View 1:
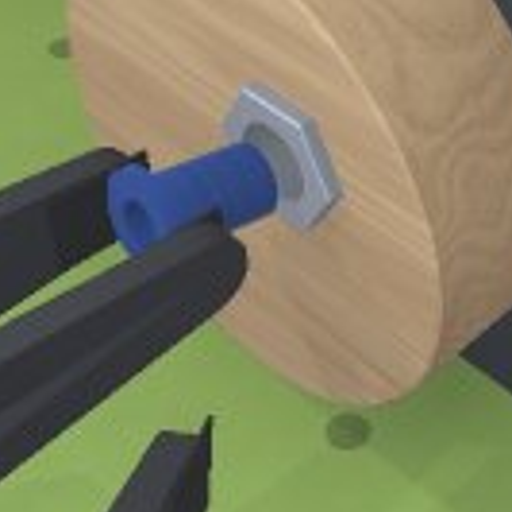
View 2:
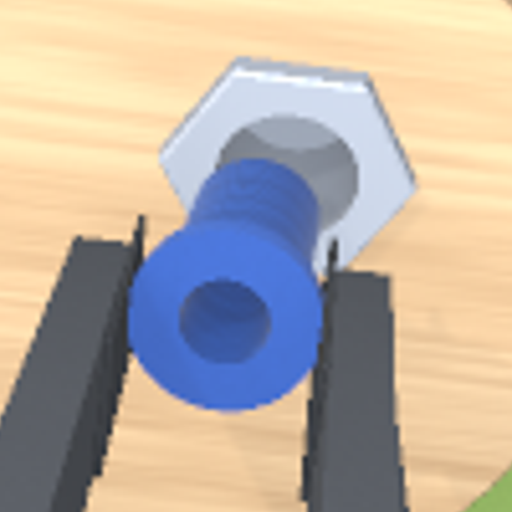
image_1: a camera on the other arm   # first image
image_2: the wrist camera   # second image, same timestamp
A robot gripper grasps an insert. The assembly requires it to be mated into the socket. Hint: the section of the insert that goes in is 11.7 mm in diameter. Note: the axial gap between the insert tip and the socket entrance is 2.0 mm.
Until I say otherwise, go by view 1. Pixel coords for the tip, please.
(252, 179)
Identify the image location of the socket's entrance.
(272, 163)
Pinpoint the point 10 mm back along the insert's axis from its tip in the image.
(195, 202)
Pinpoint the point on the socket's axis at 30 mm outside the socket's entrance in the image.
(95, 269)
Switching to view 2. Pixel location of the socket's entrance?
(287, 178)
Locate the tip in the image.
(256, 218)
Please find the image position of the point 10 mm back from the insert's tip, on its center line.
(240, 269)
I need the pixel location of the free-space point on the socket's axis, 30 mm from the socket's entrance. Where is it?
(257, 399)
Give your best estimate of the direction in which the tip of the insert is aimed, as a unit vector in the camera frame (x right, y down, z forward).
[0.04, -0.24, 0.97]
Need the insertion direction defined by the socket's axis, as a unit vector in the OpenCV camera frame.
[0.00, -0.38, 0.93]
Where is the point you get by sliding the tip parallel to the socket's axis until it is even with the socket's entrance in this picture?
(258, 206)
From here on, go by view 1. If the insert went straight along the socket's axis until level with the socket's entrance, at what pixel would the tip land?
(263, 172)
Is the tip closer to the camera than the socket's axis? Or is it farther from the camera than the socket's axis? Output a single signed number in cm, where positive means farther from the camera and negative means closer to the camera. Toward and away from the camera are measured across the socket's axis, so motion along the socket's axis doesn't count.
0.40
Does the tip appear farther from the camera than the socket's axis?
Yes
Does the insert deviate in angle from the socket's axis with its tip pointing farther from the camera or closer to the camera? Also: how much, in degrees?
4° farther
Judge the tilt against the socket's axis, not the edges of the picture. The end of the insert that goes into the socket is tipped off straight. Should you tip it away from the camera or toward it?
toward
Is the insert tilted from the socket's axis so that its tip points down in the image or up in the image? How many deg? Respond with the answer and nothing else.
8° down
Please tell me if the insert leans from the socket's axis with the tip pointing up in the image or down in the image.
Down
